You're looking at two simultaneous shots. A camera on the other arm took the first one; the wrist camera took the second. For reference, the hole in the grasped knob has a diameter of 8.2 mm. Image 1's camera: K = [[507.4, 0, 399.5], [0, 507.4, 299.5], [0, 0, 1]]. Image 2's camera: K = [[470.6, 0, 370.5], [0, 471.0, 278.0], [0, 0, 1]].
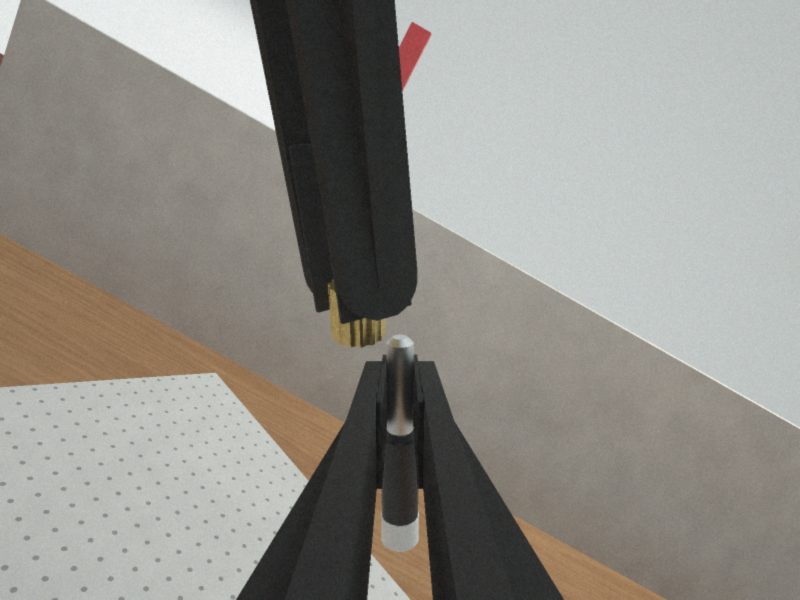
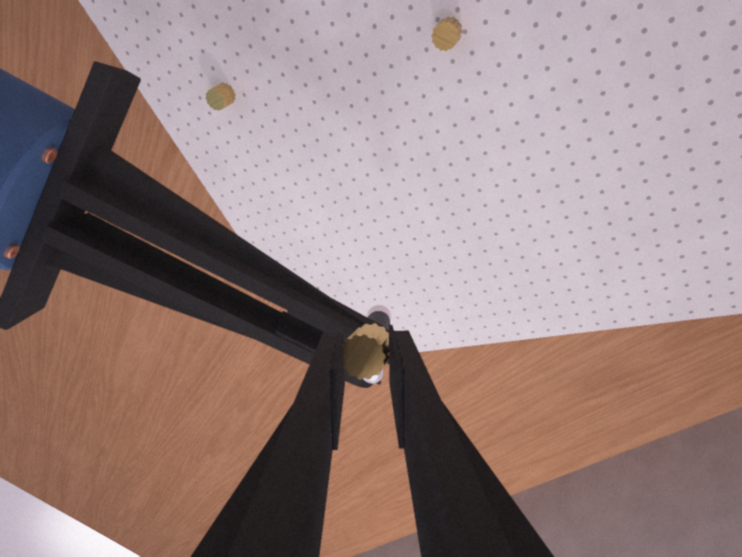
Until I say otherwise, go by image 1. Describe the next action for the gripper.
Tilt the grasped knob's tail end 11° to the far side, pivoting on its leading end. Move the grasped knob 12 mm right and 6 mm to the far side. Then slide it straight on.
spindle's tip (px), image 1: [399, 337]
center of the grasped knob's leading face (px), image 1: [358, 333]
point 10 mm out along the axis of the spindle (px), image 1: [399, 303]
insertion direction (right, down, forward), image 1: [0.00, 0.97, 0.26]
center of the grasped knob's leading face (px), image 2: [372, 344]
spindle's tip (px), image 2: [371, 375]
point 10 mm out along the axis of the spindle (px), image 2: [370, 387]
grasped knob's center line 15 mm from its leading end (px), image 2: [362, 357]
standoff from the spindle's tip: 3 mm
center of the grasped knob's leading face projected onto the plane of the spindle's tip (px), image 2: [372, 341]
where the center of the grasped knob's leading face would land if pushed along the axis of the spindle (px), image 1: [358, 344]
